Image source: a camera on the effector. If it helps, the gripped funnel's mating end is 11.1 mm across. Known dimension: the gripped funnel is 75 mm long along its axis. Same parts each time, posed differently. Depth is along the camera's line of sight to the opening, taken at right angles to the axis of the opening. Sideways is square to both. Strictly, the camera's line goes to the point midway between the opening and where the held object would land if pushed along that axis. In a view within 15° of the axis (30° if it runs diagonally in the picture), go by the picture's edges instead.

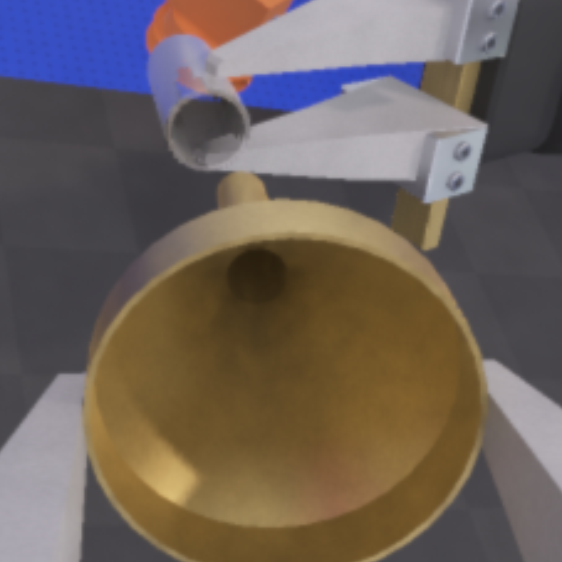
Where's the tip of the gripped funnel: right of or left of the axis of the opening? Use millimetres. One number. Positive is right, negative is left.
1.1

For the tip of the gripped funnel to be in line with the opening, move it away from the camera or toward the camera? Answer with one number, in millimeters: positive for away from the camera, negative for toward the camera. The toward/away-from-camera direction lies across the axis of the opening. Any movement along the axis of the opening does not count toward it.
-7.3
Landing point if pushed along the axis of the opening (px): (226, 160)

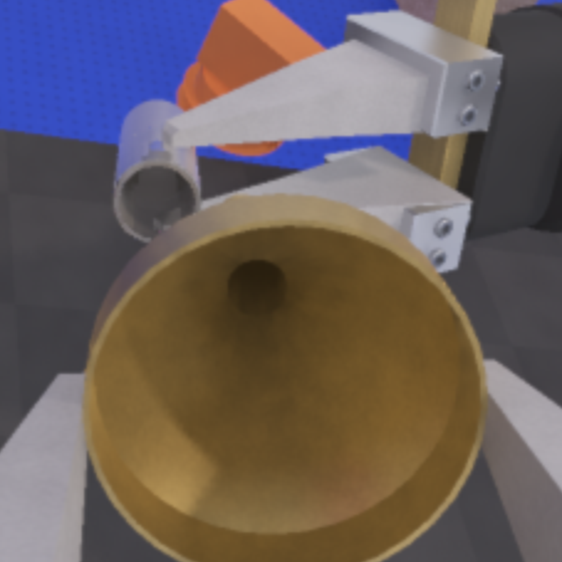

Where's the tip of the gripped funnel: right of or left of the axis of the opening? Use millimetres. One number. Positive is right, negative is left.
15.6
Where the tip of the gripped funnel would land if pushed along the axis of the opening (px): (237, 202)

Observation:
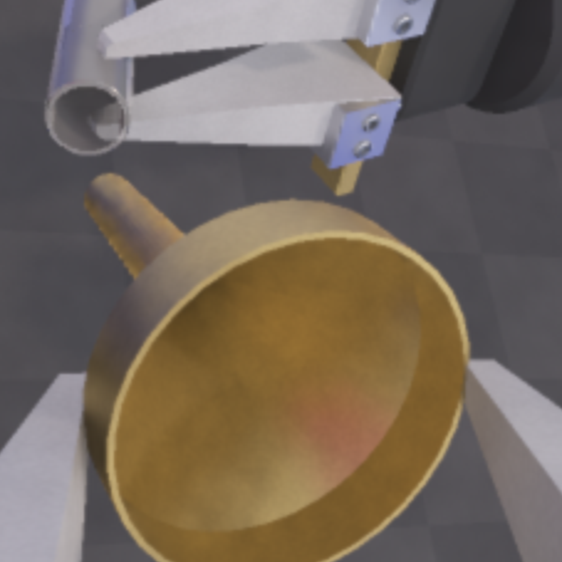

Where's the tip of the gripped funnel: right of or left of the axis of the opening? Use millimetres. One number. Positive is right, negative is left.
5.1

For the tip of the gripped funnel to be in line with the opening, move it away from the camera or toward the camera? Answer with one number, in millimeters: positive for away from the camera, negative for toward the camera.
-1.2
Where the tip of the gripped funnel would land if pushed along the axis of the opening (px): (112, 126)

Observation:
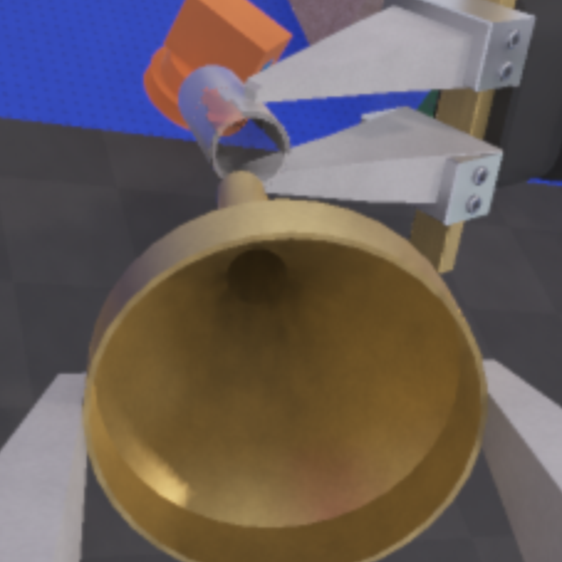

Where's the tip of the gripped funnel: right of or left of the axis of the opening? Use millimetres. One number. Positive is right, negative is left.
-7.4

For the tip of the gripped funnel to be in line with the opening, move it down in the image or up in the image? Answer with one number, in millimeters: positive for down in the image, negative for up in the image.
-0.1
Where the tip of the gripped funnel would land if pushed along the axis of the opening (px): (215, 153)

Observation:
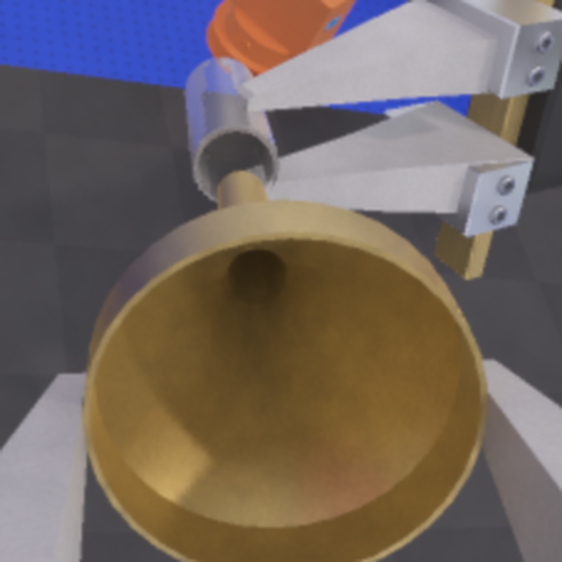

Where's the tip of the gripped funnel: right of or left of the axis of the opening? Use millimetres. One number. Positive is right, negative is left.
0.0

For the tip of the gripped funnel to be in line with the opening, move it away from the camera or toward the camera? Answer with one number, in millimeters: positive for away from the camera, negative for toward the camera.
0.0
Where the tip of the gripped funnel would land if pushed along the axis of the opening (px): (235, 167)

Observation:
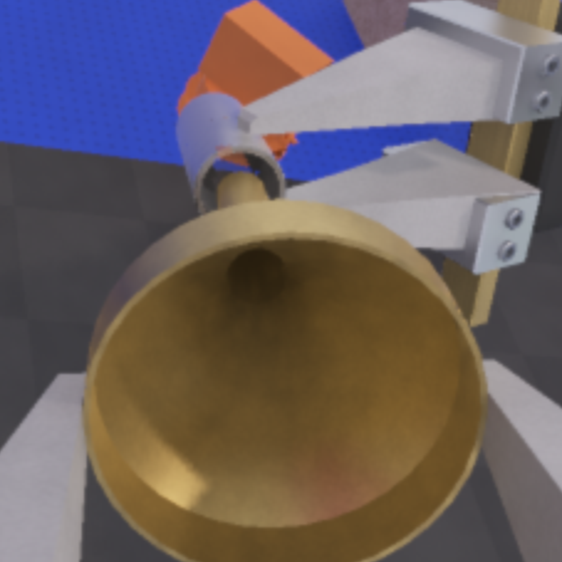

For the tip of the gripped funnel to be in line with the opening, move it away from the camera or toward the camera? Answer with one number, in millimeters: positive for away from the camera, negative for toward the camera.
-0.3
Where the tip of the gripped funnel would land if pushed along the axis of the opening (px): (240, 192)

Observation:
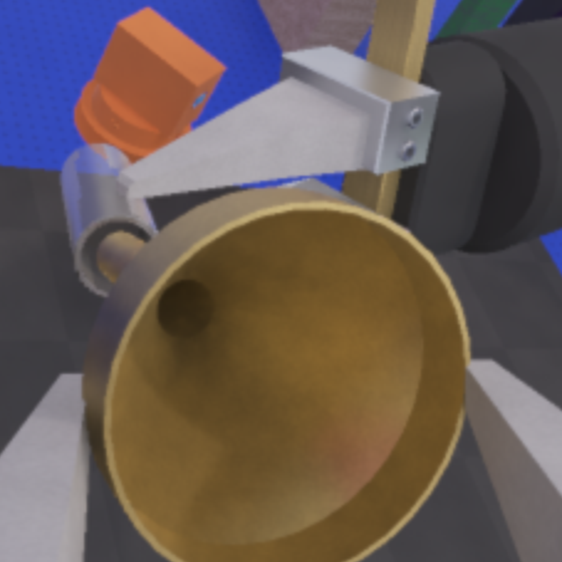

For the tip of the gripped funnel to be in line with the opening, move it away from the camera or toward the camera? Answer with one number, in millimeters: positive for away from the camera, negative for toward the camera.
3.3
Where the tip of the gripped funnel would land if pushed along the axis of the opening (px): (115, 242)

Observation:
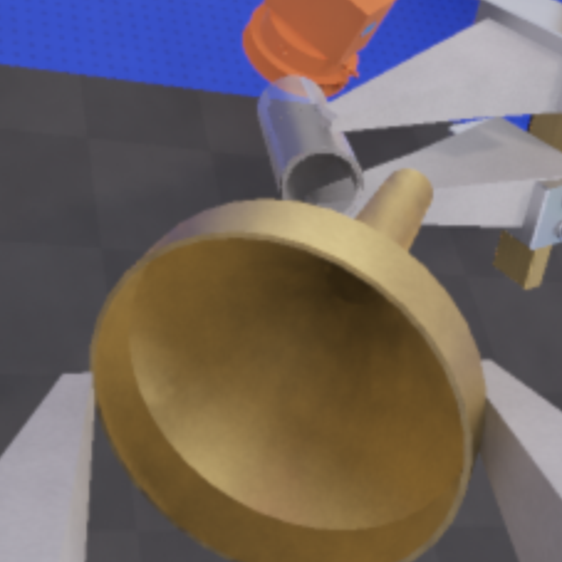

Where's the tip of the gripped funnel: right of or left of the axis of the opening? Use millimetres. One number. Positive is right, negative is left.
14.4

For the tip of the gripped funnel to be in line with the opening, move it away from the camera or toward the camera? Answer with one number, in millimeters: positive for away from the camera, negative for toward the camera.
3.7
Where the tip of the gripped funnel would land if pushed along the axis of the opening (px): (379, 142)
